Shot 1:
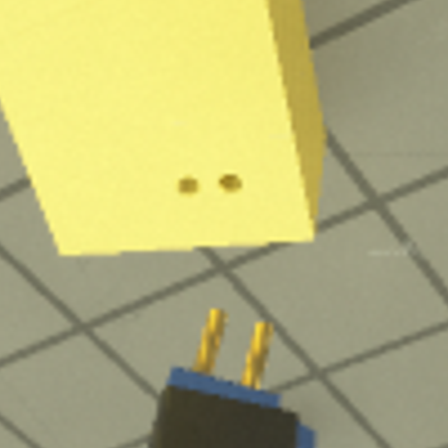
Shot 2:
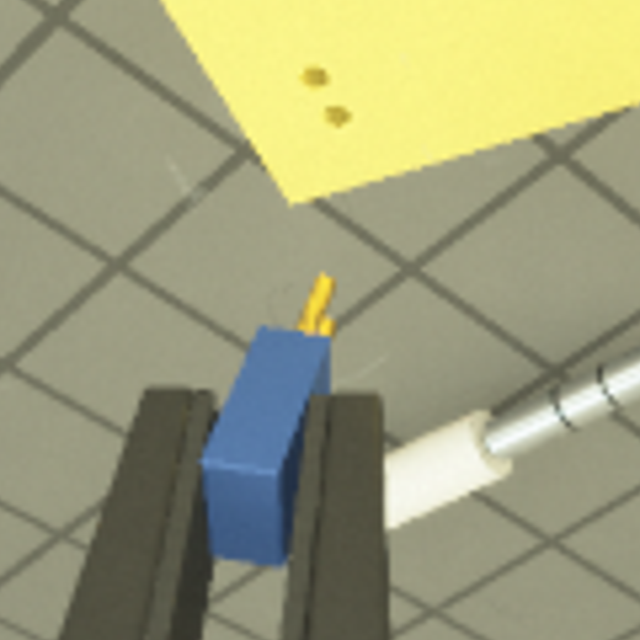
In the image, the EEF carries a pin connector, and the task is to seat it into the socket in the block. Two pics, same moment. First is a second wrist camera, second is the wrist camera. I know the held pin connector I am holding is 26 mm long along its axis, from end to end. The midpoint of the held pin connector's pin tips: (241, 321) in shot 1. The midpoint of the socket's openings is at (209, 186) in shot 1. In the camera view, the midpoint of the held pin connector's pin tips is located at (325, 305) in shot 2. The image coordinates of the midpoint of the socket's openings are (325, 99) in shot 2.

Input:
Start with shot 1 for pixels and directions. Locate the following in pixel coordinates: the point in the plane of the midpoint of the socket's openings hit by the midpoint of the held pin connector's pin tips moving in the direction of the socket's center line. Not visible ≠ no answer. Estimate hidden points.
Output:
(264, 183)
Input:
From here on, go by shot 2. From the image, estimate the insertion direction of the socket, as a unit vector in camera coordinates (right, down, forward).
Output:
[0.01, -0.65, 0.76]
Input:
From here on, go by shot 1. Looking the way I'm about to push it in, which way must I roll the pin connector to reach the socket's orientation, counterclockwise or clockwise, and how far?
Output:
Counterclockwise, 24°.
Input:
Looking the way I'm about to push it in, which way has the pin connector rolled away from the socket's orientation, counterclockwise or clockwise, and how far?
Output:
Clockwise, 24°.
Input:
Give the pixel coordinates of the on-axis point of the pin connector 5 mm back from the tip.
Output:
(231, 358)
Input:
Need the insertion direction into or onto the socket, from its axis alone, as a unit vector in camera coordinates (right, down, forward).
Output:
[0.00, -0.68, 0.73]
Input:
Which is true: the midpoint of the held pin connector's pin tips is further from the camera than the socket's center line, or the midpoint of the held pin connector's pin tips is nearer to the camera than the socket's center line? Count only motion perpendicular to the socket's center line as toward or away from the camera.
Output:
Nearer
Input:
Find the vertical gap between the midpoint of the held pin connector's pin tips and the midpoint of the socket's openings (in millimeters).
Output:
23.3 mm
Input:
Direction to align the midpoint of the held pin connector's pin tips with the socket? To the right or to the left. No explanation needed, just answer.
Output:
Left
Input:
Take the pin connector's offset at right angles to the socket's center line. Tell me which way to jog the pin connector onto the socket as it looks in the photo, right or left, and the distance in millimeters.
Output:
Left, 6.4 millimeters
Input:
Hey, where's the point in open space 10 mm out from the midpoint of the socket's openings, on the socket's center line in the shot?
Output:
(197, 241)
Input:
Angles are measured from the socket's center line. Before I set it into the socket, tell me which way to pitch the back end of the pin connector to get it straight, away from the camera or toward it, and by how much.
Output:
Toward the camera by 7°
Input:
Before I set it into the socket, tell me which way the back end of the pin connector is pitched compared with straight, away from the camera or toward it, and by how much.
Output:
Away from the camera by 7°
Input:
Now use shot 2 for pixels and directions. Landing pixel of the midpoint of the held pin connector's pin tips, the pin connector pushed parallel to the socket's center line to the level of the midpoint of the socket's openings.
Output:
(352, 149)
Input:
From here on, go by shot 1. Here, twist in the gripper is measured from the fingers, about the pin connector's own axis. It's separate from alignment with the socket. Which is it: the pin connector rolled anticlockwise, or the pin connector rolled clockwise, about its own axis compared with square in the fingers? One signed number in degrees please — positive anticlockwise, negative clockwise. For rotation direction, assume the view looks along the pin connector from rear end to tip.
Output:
0
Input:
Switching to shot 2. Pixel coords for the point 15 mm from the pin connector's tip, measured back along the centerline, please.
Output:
(280, 421)
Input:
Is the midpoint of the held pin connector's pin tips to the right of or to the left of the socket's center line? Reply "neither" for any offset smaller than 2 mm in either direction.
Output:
Right
